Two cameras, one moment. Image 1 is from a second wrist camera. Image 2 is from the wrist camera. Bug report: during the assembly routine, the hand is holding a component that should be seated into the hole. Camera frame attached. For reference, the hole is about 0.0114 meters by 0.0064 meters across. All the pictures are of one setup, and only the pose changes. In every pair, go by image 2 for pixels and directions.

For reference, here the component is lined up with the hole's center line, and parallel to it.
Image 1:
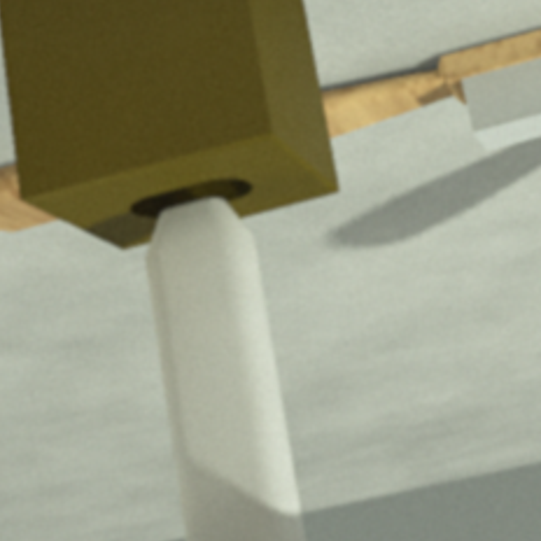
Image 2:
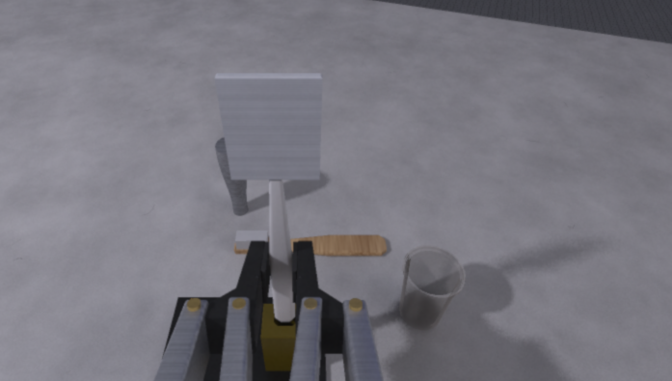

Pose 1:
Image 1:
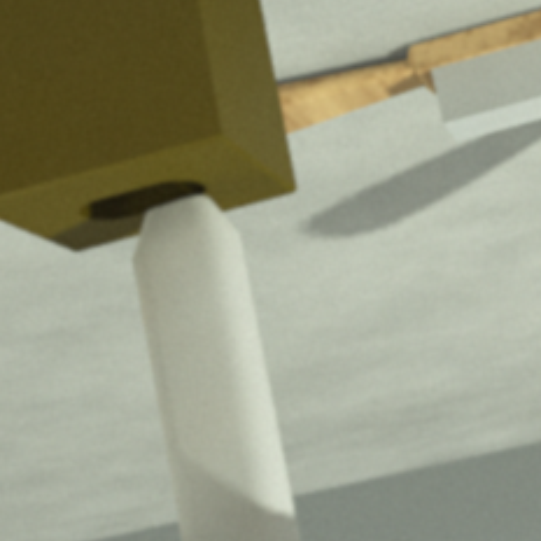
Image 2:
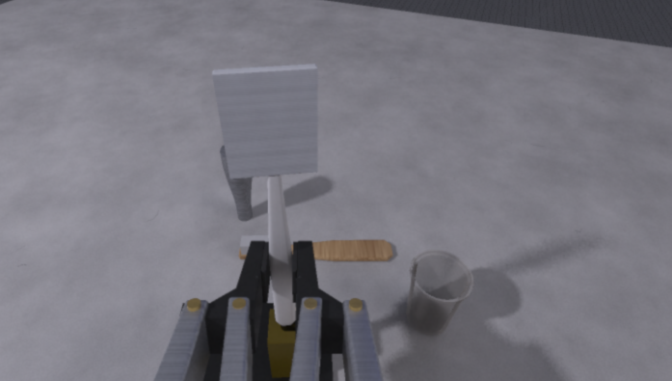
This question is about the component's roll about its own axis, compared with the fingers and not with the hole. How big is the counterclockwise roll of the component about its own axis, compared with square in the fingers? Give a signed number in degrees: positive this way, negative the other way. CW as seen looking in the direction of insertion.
6

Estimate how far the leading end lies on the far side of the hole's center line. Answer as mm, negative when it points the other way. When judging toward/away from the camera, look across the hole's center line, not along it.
1

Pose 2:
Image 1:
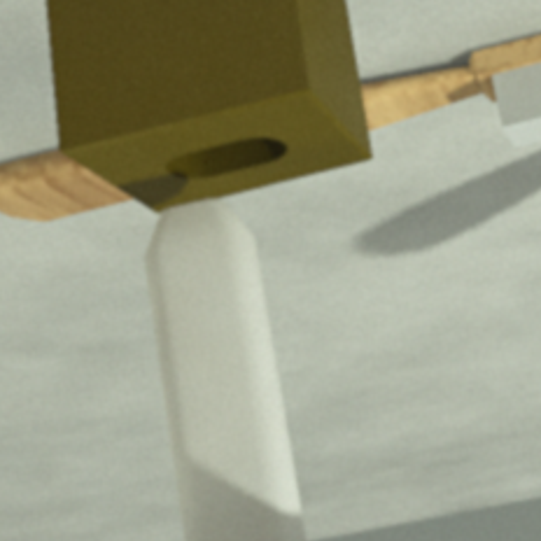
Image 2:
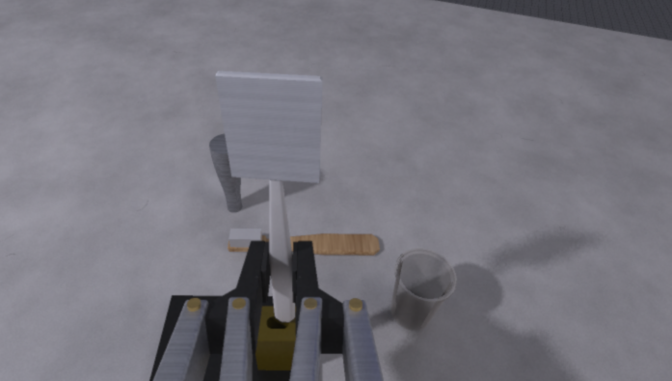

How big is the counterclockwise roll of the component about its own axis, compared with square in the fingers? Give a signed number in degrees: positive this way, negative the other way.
-6

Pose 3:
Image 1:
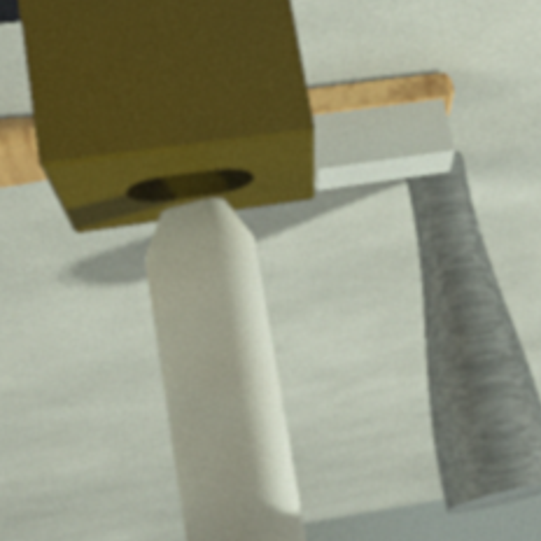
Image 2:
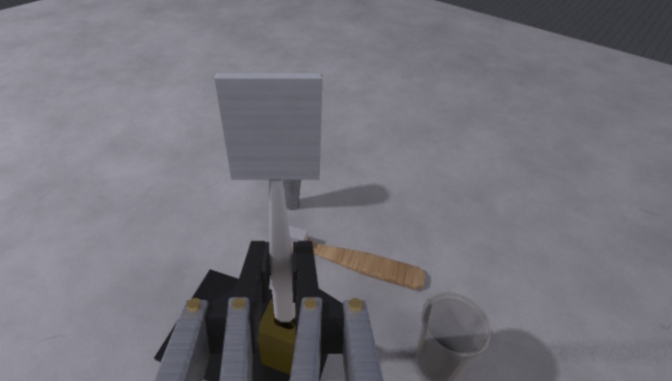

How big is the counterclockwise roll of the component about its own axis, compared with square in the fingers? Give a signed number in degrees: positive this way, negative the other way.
0

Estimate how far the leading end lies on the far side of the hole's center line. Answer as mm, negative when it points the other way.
0

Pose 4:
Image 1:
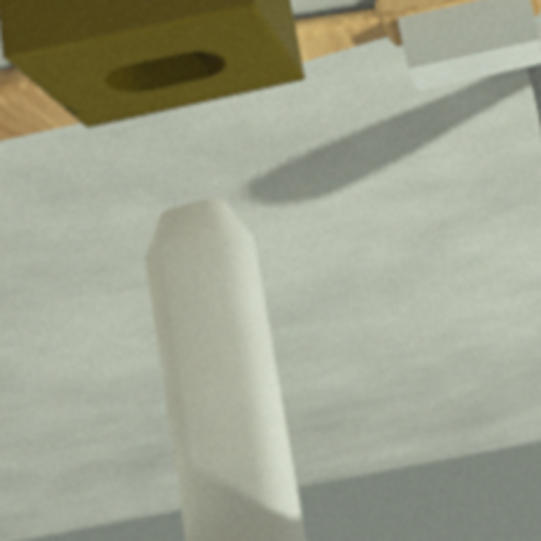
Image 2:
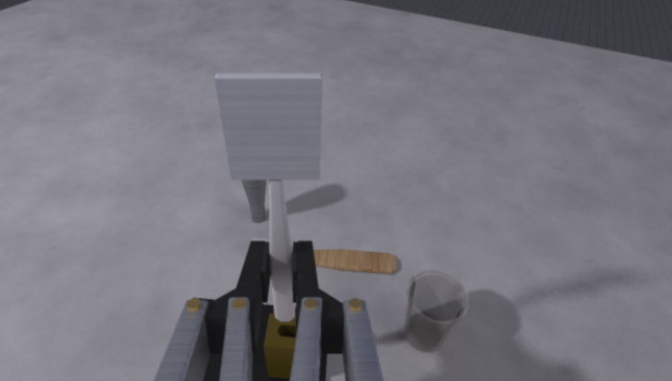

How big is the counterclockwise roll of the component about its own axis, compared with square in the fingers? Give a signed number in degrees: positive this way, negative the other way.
0

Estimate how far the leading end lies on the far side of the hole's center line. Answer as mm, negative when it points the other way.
-1

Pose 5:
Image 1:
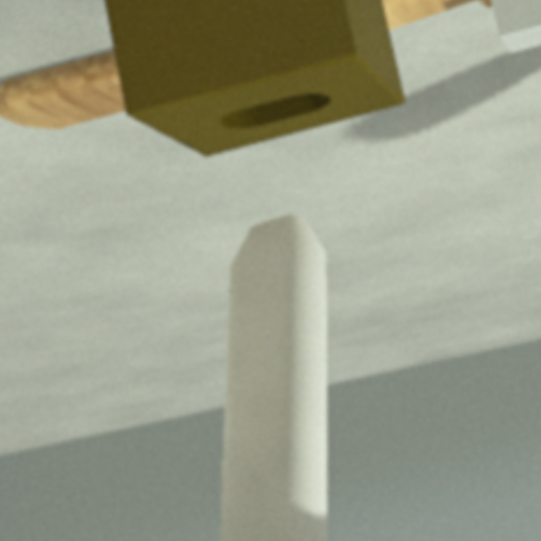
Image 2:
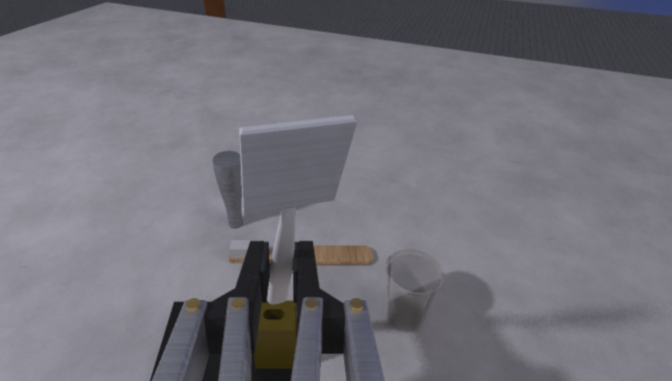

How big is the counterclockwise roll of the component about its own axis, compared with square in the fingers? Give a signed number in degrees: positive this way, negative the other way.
14

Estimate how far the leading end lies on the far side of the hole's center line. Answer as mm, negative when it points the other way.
0
